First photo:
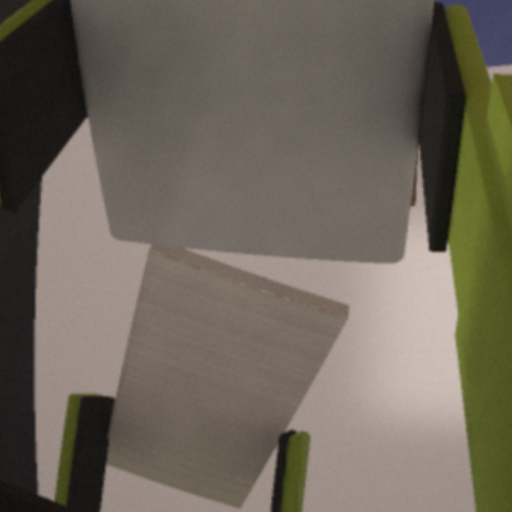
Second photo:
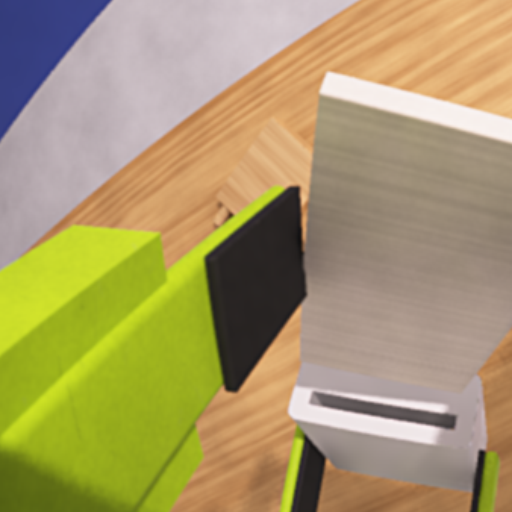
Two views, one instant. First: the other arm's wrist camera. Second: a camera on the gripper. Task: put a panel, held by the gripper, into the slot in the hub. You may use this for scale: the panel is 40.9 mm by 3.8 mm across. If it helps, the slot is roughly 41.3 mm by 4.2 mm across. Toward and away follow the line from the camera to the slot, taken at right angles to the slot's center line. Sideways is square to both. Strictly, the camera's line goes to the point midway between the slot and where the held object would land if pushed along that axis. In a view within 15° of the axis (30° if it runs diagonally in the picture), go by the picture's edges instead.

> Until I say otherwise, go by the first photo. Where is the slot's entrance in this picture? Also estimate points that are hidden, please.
(256, 227)
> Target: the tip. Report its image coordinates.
(250, 279)
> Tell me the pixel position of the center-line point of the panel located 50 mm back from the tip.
(201, 406)
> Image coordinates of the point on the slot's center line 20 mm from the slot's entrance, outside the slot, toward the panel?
(261, 301)
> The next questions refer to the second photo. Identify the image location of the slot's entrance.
(380, 410)
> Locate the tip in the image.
(381, 371)
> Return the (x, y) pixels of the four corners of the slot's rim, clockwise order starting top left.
(311, 389), (457, 414), (454, 429), (307, 403)
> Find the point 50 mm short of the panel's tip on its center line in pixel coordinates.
(415, 282)
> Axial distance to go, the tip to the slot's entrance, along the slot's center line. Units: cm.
1.82 cm
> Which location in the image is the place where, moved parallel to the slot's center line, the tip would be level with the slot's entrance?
(392, 397)
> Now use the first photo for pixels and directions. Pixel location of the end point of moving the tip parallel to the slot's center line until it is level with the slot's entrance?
(246, 210)
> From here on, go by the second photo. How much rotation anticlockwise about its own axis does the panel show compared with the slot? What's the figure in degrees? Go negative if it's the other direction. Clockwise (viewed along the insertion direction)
4
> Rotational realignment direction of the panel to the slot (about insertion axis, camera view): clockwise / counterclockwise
clockwise
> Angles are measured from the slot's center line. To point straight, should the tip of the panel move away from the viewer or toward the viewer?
toward
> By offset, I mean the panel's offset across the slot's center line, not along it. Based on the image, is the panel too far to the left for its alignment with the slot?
No
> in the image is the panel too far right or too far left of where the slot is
too far right
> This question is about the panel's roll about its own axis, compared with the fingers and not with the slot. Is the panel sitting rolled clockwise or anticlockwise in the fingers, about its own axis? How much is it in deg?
0°
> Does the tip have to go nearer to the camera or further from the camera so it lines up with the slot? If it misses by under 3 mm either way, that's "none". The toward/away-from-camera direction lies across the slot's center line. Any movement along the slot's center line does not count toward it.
none
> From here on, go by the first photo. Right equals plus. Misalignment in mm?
-1.7 mm
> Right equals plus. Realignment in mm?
1.7 mm
